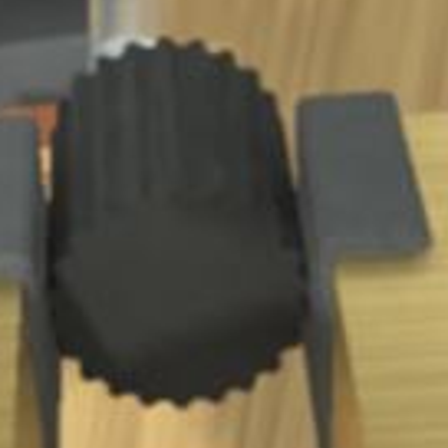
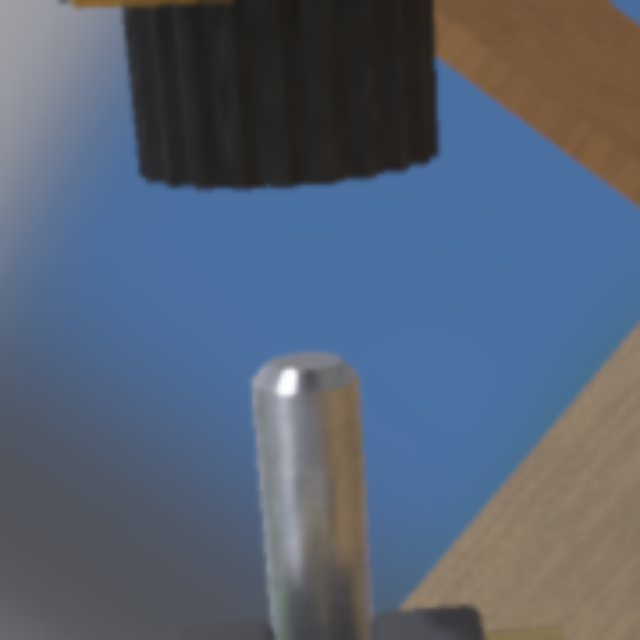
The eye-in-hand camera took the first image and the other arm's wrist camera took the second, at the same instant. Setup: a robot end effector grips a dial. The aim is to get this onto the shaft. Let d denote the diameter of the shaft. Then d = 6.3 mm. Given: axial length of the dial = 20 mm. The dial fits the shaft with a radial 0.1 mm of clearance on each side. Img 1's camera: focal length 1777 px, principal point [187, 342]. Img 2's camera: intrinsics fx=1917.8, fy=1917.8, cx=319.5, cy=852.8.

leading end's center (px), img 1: [167, 141]
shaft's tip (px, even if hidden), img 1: [129, 77]
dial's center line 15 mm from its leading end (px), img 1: [175, 259]
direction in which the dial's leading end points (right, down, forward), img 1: [-0.04, -0.60, 0.80]
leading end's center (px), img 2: [289, 163]
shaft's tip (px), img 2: [303, 361]
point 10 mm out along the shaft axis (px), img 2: [291, 182]
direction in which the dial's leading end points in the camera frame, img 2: [0.07, 0.88, 0.47]
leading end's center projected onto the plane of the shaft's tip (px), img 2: [302, 350]
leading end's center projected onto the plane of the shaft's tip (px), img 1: [163, 71]
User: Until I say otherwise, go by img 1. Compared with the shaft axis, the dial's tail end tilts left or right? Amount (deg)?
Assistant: 0 degrees
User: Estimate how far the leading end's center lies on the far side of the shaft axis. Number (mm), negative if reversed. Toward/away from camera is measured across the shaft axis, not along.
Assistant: -0.5
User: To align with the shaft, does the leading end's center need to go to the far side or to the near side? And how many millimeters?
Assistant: 0.5 mm to the far side
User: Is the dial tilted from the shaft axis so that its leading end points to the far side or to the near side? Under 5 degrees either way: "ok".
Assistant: ok
